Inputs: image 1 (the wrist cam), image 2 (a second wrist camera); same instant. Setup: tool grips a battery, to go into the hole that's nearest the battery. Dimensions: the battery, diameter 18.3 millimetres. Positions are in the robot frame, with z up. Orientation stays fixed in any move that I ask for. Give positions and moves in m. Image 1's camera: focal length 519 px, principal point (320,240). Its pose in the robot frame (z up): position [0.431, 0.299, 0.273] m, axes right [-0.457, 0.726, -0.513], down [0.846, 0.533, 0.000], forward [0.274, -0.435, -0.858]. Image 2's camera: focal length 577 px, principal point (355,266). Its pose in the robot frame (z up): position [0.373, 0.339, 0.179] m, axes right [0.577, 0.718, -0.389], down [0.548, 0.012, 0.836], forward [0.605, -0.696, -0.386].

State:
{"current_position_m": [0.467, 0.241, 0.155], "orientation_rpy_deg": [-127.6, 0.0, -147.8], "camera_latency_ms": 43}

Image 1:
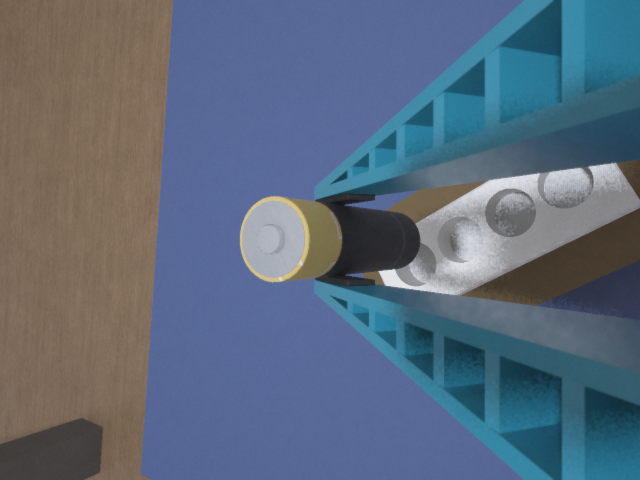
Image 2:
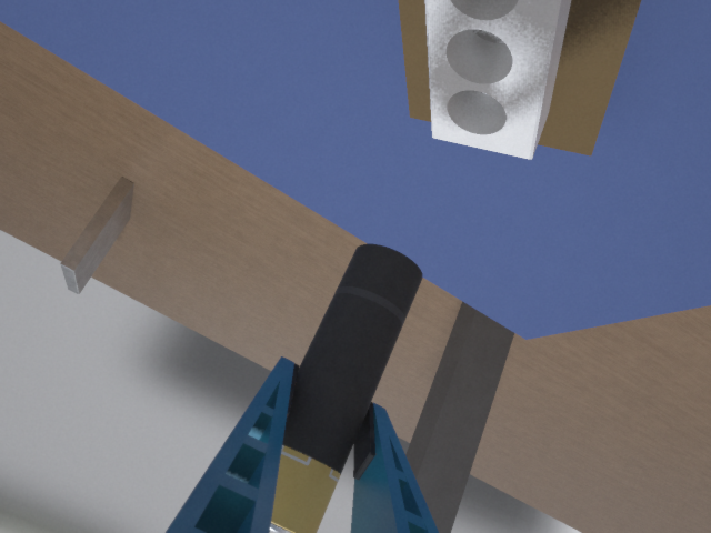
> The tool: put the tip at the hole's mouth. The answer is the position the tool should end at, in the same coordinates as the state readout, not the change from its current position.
[0.466, 0.241, 0.081]
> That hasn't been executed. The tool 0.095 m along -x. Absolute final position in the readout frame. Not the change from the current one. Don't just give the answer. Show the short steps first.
Now at [0.467, 0.241, 0.155]
Move by [-0.095, 0.000, 0.000]
x: 0.467 - 0.095 = 0.372
y: 0.241 + 0.000 = 0.241
z: 0.155 + 0.000 = 0.155
Final answer: [0.372, 0.241, 0.155]
